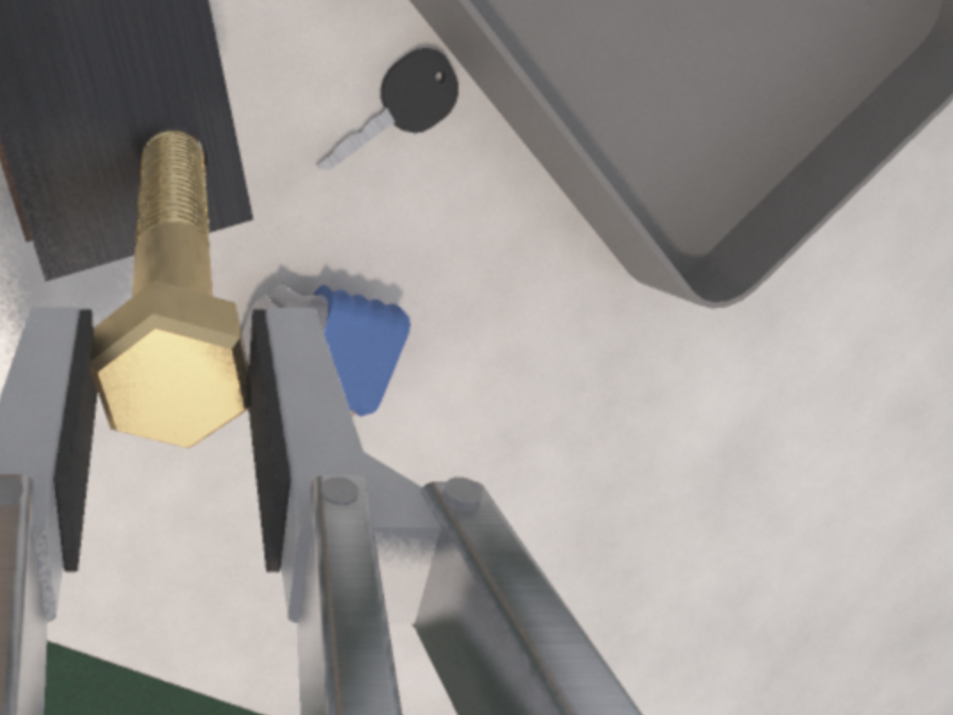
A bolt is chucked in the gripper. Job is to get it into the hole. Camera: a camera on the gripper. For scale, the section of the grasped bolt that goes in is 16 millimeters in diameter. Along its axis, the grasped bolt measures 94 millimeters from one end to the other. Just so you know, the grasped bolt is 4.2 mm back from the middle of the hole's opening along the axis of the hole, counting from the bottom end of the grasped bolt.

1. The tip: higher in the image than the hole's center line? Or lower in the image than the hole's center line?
Higher
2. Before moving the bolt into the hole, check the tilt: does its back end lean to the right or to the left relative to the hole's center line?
Left
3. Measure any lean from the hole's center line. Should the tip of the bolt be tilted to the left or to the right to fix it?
The tip should be tilted to the left.
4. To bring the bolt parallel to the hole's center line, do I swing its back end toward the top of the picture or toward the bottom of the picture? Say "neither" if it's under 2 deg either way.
Up
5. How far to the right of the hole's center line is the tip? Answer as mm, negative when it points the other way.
-1
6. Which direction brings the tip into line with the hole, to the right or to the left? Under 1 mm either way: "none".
Right
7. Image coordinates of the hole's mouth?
(174, 161)
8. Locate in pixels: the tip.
(172, 159)
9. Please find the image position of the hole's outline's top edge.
(174, 126)
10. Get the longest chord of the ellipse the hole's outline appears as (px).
69
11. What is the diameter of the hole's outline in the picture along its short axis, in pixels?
65
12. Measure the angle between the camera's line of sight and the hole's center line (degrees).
14
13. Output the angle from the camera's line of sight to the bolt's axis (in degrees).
23
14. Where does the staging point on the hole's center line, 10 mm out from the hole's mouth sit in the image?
(183, 166)
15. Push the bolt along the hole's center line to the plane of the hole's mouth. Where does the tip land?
(169, 157)
